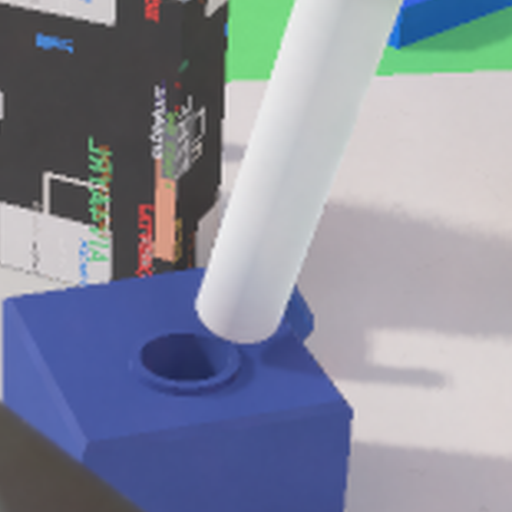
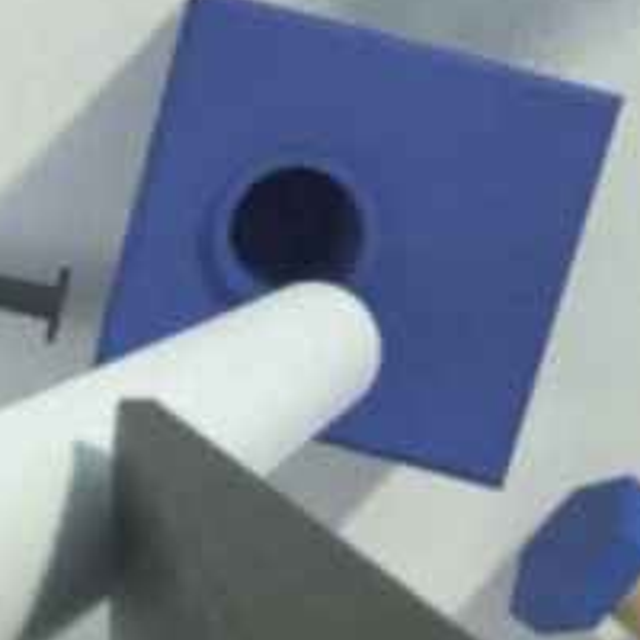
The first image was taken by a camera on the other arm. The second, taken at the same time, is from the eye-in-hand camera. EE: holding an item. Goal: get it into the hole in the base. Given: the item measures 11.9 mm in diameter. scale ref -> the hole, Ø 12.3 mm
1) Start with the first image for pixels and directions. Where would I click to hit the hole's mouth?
(184, 357)
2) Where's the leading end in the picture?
(238, 310)
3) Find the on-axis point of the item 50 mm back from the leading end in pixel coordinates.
(331, 49)
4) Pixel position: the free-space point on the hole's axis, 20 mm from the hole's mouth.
(189, 232)
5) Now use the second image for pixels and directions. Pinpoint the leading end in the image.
(314, 348)
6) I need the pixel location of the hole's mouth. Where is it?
(296, 233)
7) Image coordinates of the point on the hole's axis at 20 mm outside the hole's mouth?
(319, 262)
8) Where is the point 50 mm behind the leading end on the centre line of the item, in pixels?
(109, 471)
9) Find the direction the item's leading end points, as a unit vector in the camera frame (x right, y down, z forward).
[0.40, -0.11, 0.91]
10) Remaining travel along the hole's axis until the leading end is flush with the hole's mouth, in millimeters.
4 mm
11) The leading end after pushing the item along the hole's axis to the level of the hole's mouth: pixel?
(310, 341)
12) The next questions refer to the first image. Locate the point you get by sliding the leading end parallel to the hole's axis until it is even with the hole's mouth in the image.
(237, 332)
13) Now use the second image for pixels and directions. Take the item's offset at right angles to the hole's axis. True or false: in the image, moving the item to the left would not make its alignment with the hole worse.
True
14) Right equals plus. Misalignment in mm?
1 mm
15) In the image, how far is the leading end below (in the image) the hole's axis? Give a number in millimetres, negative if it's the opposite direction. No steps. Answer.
10
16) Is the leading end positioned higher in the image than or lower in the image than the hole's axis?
lower
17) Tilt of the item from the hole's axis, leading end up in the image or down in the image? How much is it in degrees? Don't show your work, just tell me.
down, 1.2 degrees
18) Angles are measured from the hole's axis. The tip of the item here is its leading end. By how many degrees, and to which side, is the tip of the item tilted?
19.8° to the right
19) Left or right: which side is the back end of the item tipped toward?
Left
